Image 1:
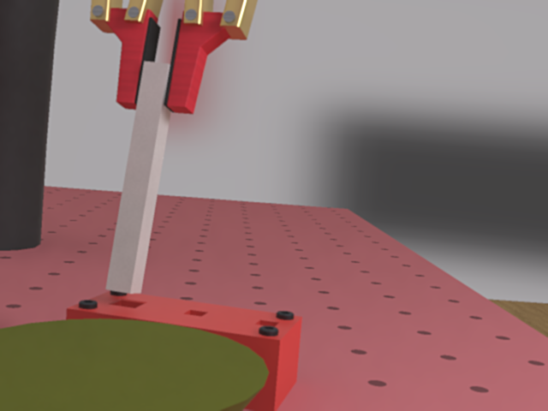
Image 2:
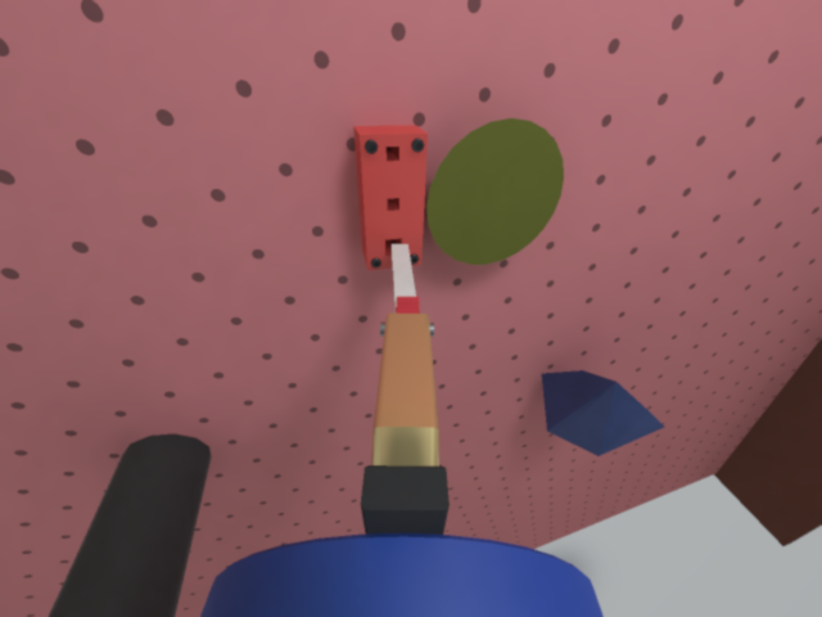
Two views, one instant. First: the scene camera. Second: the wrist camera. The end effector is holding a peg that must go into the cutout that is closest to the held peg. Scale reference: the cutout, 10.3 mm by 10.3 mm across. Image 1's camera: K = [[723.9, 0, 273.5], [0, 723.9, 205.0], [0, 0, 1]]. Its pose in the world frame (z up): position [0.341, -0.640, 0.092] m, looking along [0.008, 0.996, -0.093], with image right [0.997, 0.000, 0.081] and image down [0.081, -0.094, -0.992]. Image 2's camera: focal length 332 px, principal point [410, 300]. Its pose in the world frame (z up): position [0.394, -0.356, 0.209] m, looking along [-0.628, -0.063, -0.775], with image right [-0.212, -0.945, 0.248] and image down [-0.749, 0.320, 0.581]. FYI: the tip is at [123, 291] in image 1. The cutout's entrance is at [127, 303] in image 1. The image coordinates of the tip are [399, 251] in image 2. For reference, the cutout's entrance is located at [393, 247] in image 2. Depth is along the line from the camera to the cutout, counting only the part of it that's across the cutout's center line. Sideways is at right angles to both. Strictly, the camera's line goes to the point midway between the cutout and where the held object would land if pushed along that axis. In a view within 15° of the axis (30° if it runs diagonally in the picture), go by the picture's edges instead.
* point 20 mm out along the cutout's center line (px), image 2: [400, 263]
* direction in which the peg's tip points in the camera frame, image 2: [-0.07, -0.57, 0.82]
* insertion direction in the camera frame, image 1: [-0.08, 0.99, 0.09]

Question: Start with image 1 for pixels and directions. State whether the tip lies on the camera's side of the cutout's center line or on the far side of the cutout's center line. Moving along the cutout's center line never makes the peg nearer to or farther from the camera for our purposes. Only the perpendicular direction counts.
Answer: camera's side
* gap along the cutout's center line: 5 mm
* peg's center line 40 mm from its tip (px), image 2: [403, 286]
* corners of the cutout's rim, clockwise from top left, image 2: [385, 240], [401, 239], [401, 253], [385, 255]
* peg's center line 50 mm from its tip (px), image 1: [145, 160]
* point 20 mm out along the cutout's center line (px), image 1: [131, 251]
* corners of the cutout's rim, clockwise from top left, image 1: [109, 304], [121, 298], [145, 302], [134, 307]
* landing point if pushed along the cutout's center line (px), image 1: [122, 304]

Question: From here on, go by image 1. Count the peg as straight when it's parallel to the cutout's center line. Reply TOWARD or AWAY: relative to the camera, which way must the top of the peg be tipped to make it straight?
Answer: TOWARD

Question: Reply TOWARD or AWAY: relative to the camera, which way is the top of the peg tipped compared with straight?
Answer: AWAY

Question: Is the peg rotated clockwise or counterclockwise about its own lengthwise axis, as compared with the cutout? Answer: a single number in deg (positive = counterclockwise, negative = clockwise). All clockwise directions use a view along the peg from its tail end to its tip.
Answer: 0
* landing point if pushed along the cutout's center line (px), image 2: [398, 247]
